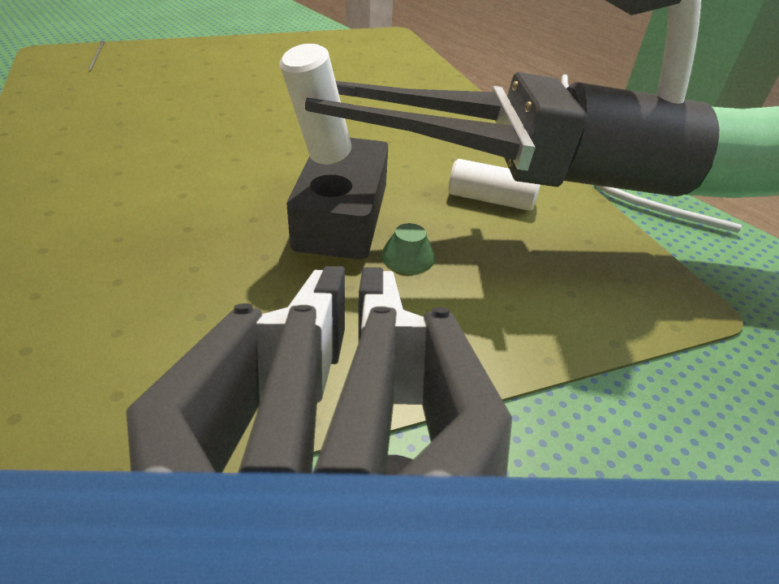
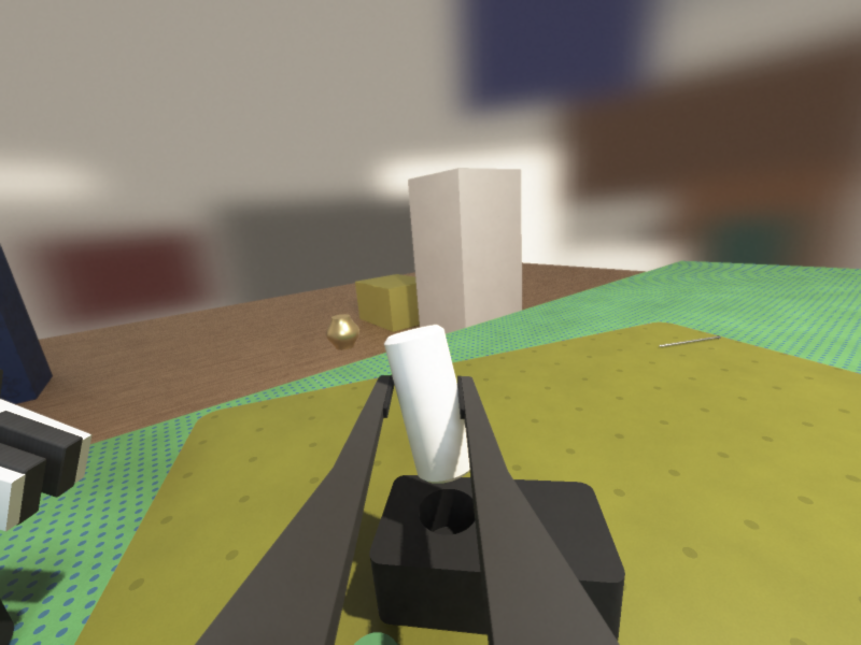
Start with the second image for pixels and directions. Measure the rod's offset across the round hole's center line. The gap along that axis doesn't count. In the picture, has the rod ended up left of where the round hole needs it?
No
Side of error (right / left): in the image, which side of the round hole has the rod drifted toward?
Right
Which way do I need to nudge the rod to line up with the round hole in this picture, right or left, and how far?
Left, 0.9 mm
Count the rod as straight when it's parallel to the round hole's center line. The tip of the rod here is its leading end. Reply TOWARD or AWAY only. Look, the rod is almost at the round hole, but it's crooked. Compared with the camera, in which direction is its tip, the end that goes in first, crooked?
TOWARD
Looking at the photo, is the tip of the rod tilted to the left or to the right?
To the right.
